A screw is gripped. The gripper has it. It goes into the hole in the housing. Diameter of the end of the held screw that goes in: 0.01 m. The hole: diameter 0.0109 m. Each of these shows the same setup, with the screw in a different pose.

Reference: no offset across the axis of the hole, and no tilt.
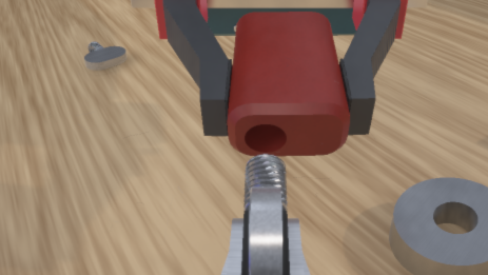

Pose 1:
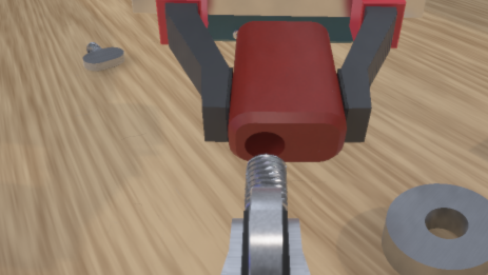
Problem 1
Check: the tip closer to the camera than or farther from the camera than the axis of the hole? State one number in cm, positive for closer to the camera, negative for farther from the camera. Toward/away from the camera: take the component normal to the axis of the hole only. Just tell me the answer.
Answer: +0.46
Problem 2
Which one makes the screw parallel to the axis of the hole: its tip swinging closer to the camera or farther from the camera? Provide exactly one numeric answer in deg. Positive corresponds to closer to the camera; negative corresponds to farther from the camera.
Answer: 0
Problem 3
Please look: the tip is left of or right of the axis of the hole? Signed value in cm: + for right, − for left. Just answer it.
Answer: +0.04

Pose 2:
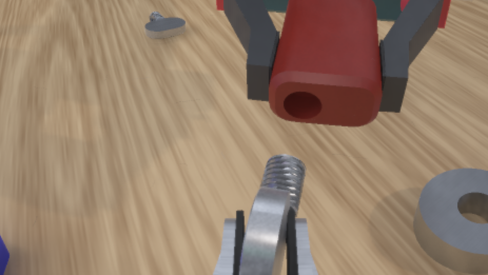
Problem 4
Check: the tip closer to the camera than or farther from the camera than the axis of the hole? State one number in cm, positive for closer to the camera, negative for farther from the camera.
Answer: +0.13
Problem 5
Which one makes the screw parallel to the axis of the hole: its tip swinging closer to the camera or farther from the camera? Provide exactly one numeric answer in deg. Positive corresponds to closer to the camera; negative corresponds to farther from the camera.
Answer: 0
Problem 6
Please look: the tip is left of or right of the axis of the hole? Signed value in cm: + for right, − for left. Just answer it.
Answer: -0.18

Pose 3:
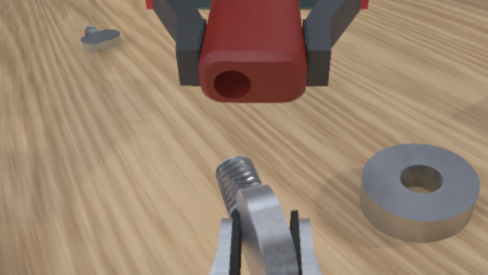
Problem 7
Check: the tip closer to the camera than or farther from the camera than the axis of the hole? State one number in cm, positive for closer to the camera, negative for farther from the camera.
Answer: -0.09
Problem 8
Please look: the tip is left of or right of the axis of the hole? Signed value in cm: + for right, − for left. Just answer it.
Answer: +0.22

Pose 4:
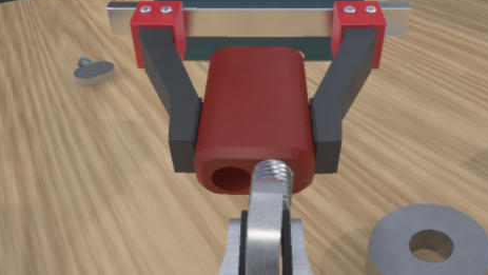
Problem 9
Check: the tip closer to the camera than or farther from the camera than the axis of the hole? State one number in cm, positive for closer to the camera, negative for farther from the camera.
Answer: +0.74
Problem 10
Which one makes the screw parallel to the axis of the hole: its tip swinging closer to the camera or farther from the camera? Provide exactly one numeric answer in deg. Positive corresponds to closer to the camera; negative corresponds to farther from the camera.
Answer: +10
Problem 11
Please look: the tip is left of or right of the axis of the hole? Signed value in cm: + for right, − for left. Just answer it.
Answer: +1.04

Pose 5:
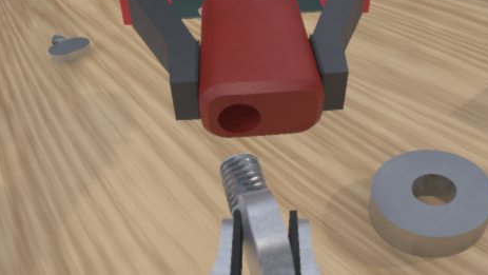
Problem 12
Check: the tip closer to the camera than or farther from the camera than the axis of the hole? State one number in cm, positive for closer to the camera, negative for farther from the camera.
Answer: -0.40
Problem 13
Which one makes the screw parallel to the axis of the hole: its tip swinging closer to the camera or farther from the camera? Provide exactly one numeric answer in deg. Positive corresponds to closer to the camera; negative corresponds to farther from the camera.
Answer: -3
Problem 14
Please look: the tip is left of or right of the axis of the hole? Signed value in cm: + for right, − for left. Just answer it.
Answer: -0.10

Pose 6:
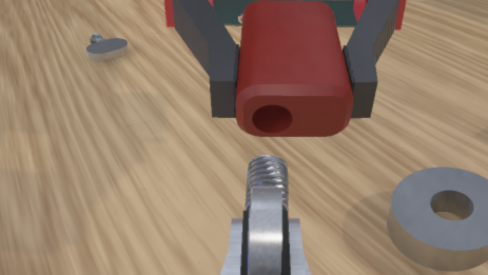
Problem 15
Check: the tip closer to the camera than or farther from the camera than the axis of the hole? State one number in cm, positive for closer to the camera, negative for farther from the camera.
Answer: -0.06
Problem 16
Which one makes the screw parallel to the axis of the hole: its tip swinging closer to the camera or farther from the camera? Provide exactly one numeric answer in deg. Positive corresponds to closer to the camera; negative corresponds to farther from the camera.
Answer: +1
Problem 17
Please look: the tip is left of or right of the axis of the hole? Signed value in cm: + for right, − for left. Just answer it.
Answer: -0.13
